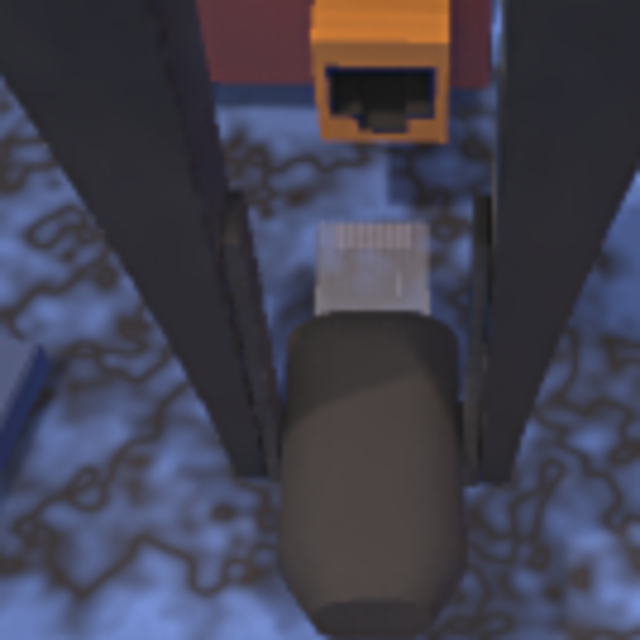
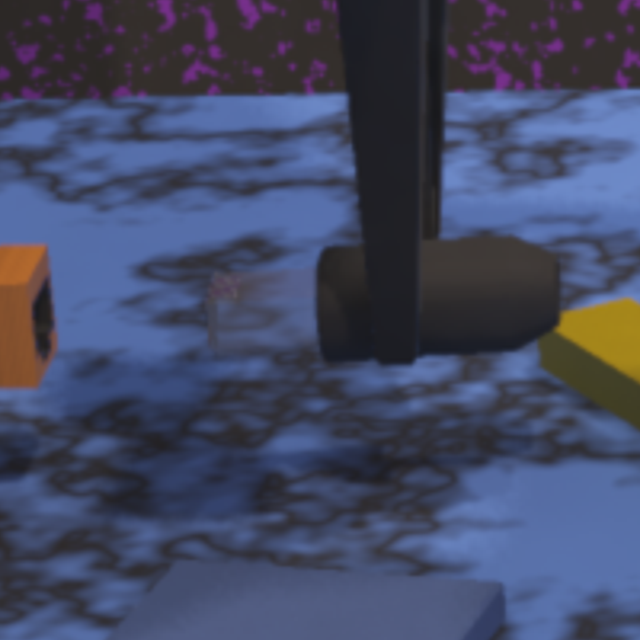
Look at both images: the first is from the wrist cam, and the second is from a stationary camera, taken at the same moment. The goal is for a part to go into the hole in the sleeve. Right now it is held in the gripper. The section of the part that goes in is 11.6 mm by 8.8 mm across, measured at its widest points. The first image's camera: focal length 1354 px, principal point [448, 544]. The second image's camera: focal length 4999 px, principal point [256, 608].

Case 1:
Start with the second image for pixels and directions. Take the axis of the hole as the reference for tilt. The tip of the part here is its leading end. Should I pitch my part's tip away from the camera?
Yes.
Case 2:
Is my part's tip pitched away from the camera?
No.
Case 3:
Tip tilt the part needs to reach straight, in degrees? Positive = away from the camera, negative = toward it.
+2°
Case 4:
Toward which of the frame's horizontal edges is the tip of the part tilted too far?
Toward the bottom edge
